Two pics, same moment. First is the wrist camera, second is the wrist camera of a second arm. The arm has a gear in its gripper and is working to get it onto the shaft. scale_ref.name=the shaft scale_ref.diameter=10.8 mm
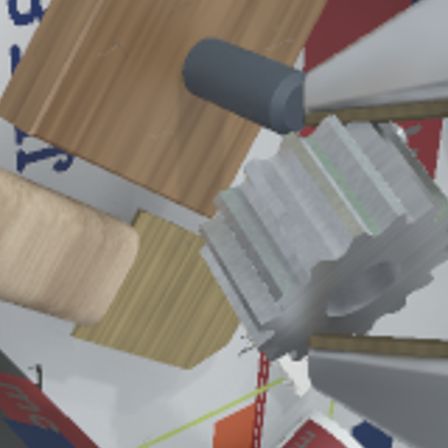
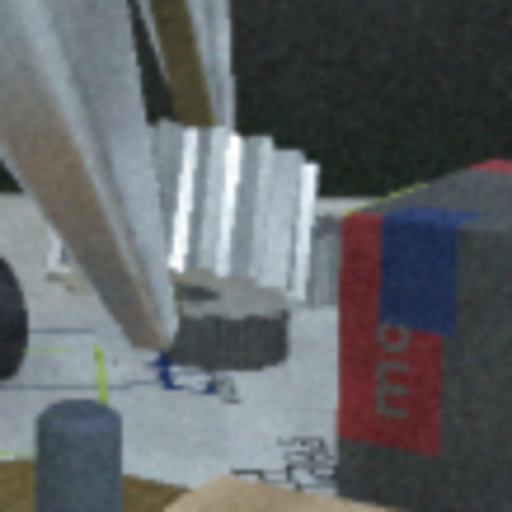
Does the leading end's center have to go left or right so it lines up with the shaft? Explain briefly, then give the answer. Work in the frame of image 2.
Leading end at x=174, y=291, shaft at x=78, y=408
Gap along the axis ≈ 12.7 mm
Pushed straight on, it lands at x=173, y=390
Its miss has a component of 94.5 px right
Scale that way ≈ 8.07 px/mm
Offset = 94.5 / 8.07 = 11.7 mm
So: left
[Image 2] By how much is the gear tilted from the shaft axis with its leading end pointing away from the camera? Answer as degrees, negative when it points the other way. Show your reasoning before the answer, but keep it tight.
If it were straight, the gear would be seen about 76° from end-on
It's seen about 101° from end-on
Its tail end leans 101 - 76 = 25° away from the camera, so its leading end points toward the camera
So: -25
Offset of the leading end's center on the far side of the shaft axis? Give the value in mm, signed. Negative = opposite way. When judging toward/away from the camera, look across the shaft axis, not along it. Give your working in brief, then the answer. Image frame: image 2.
Image 2: leading end at x=174, y=291, shaft at x=78, y=408
Image 1: leading end at x=300, y=196, shaft at x=300, y=107
Let g be the gap along the axis, d the offset away from image 2's camera, and s the offset to the right in image 2
s ≈ 11.7 mm
In image 2 it looks 14.2 mm out along the axis: 0.95 g + 0.3 d - 0.01 s = 14.2
In image 1 it looks 11.7 mm across the axis (down is positive): 0.9 d + 0.43 s = 11.7
Solving: g = 12.7 mm, d = 7.4 mm
So: 7.4
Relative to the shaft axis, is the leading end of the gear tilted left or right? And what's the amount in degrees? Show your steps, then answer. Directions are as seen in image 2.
Leading end at x=174, y=291
10 mm back along its center line: x=182, y=214
If it were straight, that would be at x=174, y=213
The difference has a component of 9.0 px right
At about 7.91 px/mm, that's 9.0 / 7.91 = 1.1 mm
Its tail end leans asin(1.1 / 10) = 6° that way, so its leading end points left
So: 6° left
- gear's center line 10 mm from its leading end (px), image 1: x=336, y=249
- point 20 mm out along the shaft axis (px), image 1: x=397, y=150
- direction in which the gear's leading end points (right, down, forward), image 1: [-0.38, -0.75, 0.55]
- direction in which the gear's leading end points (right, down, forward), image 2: [-0.11, 0.93, -0.34]
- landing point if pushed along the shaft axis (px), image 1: x=242, y=165
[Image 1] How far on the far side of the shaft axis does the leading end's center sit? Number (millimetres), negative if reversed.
-6.8
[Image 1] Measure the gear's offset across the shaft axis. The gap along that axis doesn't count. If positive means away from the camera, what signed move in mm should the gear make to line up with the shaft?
+6.8 mm
